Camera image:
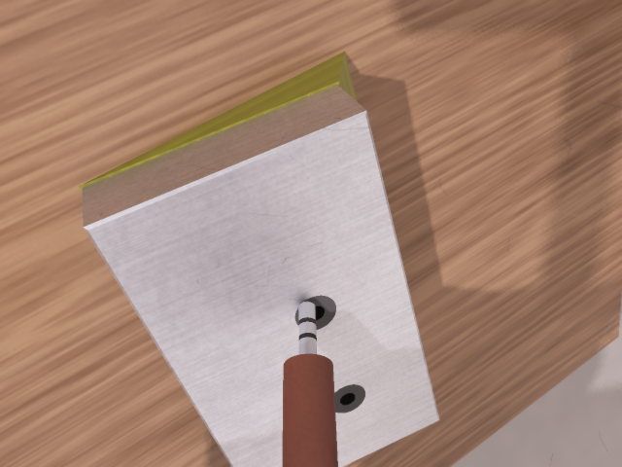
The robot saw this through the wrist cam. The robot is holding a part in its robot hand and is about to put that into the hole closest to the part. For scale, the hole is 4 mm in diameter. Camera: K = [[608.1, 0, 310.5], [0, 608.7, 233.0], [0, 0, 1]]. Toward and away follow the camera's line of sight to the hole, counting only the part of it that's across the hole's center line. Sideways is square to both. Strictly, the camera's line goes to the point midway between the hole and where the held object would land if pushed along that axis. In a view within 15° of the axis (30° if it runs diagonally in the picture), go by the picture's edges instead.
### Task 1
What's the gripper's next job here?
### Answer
Tilt the part's back end 22° to the right and 12° toward the viewer, pivoting on its leading end. Shift the part 1 mm to the right and 4 mm away from the viewer. Then guide it straight in.
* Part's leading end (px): [307, 304]
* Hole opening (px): [315, 313]
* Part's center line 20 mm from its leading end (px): [308, 395]
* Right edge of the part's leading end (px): [312, 303]
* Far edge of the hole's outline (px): [319, 319]
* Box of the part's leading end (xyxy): [301, 301, 312, 307]
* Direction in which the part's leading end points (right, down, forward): [-0.02, -0.77, 0.64]

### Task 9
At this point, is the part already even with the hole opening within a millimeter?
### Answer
Yes
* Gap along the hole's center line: 1 mm
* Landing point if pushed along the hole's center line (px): [306, 302]
